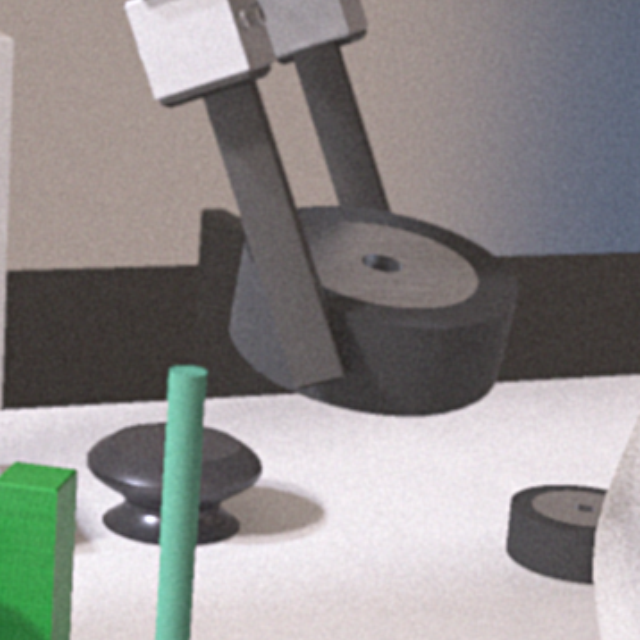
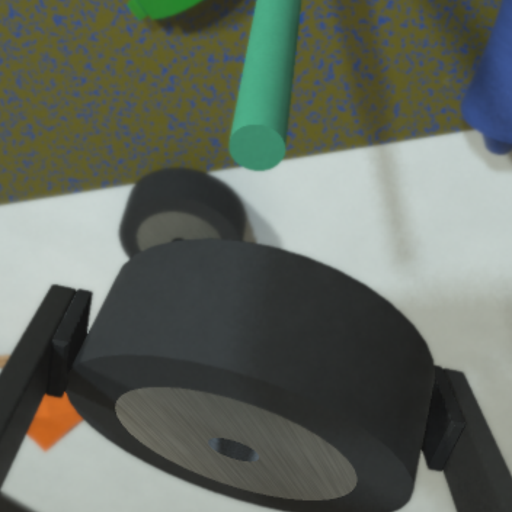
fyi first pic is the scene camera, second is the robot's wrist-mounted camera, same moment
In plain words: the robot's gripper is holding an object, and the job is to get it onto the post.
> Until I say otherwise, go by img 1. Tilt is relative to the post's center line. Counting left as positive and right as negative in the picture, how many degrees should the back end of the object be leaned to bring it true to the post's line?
6°
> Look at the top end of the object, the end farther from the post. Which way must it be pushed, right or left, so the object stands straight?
Left
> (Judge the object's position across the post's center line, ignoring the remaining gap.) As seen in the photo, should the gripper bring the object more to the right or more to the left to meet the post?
It should bring it more to the left.
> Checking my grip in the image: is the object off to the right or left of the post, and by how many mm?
Right, 32.7 mm
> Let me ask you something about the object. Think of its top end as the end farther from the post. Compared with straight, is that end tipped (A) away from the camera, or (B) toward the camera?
B
